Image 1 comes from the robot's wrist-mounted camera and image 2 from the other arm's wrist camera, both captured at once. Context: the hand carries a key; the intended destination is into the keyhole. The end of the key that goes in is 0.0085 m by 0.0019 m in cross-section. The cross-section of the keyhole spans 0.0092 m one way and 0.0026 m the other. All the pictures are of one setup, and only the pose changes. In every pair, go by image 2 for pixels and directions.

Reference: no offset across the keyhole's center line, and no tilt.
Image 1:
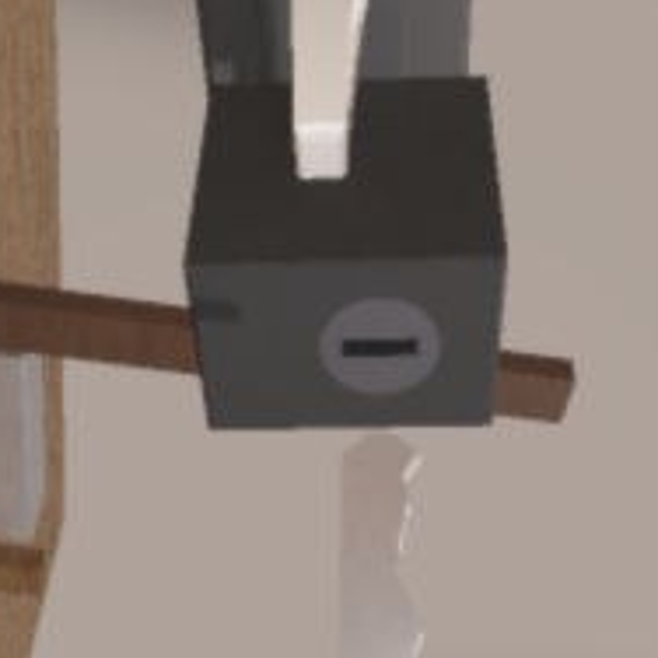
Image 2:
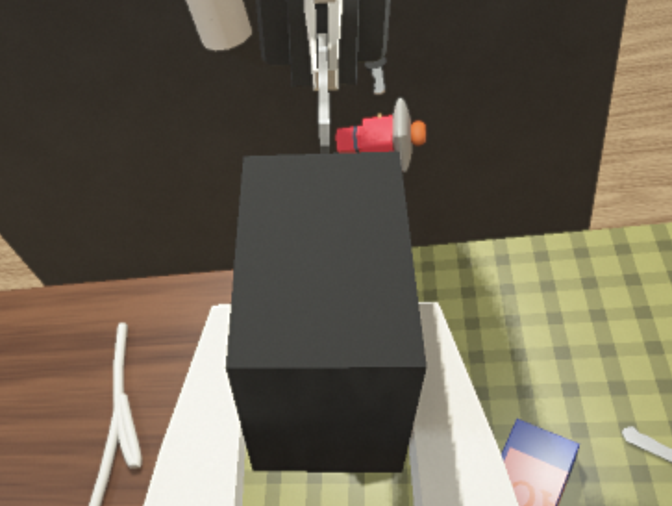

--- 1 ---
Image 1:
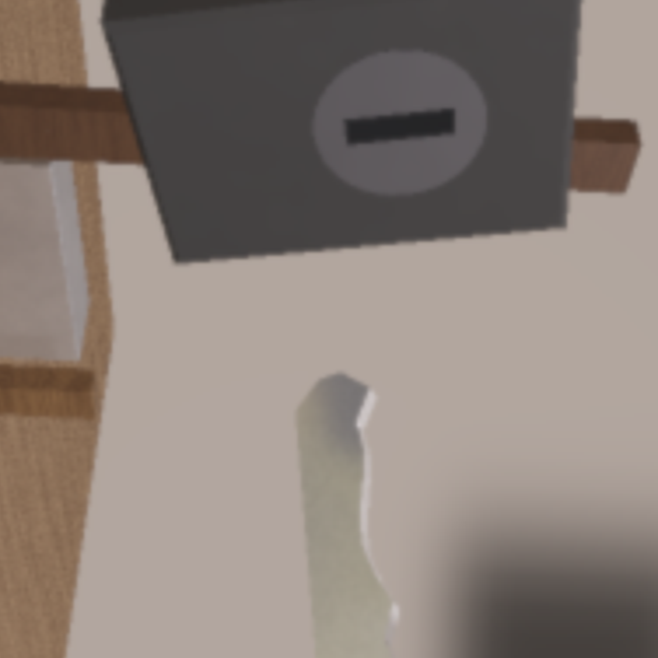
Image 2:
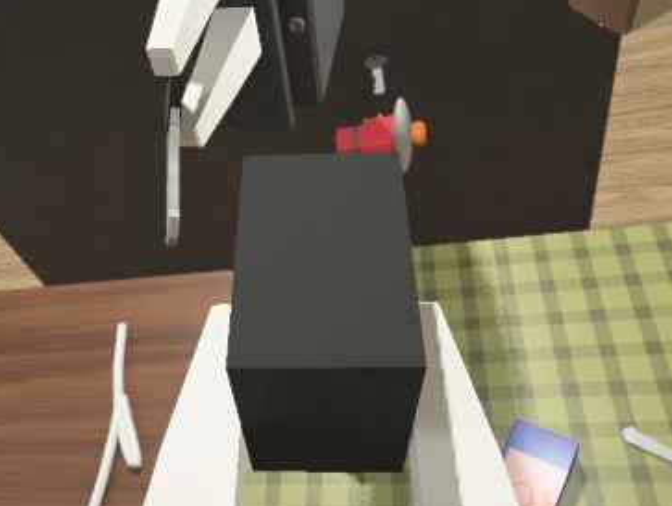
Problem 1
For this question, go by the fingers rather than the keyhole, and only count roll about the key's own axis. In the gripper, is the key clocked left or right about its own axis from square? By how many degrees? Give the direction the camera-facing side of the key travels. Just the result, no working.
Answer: Right, 20 deg

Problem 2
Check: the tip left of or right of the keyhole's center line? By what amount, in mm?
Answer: Left, 29.0 mm

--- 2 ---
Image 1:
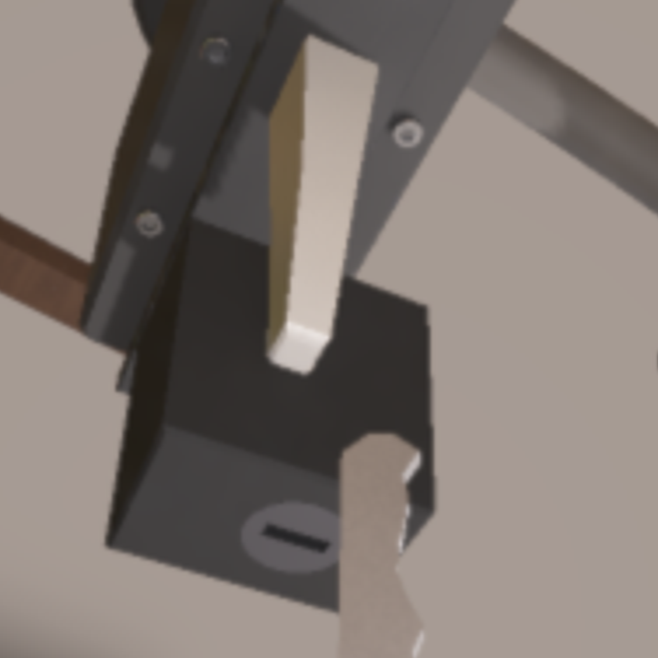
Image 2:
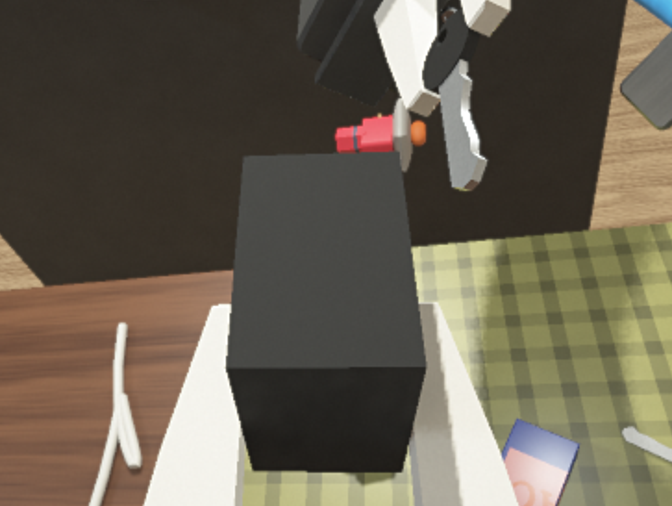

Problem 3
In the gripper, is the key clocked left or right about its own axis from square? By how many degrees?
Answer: 0 deg

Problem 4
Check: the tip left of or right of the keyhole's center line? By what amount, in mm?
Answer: Right, 26.7 mm
